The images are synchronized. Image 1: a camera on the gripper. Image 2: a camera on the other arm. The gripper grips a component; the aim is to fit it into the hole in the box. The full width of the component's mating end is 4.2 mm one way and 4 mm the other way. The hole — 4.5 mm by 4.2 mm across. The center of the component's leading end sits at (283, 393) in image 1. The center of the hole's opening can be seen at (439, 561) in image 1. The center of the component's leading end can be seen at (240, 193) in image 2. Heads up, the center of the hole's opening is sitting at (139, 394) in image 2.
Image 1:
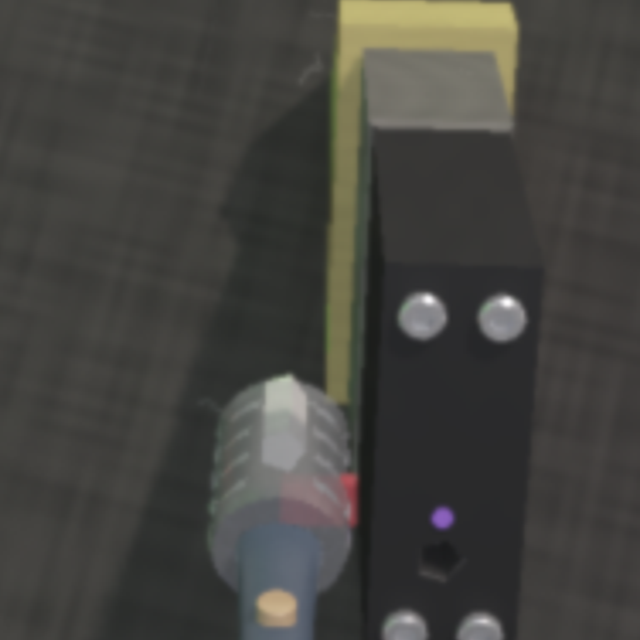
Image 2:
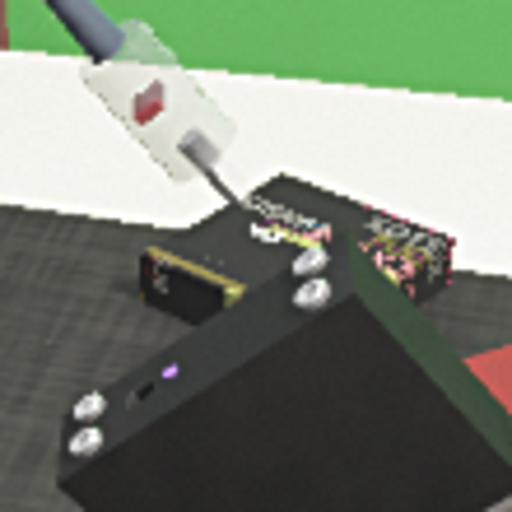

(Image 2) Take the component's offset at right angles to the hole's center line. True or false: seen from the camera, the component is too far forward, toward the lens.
False
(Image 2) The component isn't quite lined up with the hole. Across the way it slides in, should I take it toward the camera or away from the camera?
toward
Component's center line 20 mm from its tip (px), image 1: (280, 503)
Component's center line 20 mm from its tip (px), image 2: (146, 88)
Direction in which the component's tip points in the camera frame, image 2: [0.67, 0.68, 0.30]
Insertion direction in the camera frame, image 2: [0.67, 0.67, 0.31]
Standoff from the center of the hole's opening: 8.3 mm
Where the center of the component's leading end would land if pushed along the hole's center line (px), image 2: (278, 235)
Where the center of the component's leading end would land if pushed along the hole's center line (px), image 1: (284, 353)
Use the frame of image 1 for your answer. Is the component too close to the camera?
Yes.
